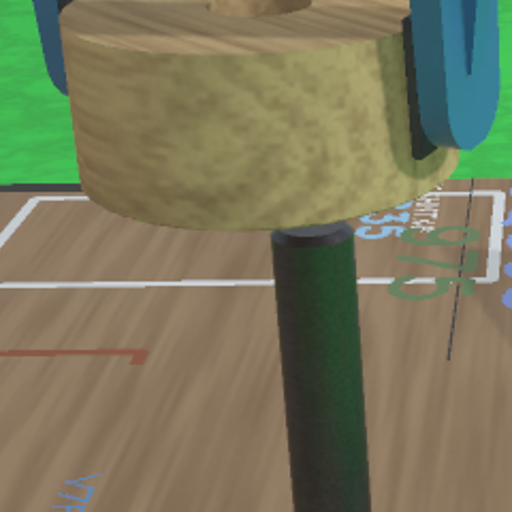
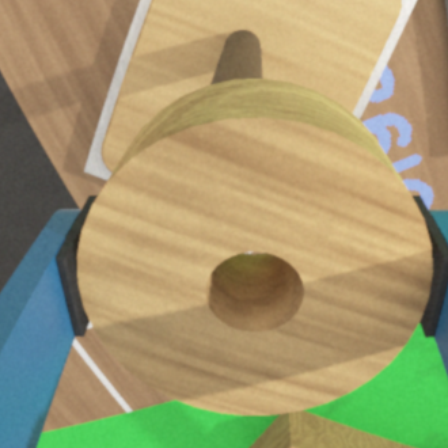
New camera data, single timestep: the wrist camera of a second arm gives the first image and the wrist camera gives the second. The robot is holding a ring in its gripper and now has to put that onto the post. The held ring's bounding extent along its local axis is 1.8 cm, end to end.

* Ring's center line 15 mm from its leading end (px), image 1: (261,29)
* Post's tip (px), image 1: (311,224)
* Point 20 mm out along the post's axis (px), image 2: (226,165)
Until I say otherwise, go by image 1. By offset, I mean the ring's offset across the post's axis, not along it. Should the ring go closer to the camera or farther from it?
Farther
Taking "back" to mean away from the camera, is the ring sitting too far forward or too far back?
too far forward
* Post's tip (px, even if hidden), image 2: (233,116)
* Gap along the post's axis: 11.4 mm
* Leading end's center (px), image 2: (254,220)
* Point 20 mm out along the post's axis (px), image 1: (299,58)
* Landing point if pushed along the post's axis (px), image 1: (280,263)
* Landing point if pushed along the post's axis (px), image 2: (254,187)
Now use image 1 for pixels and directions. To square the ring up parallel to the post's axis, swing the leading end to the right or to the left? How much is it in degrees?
0°
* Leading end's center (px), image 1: (272,165)
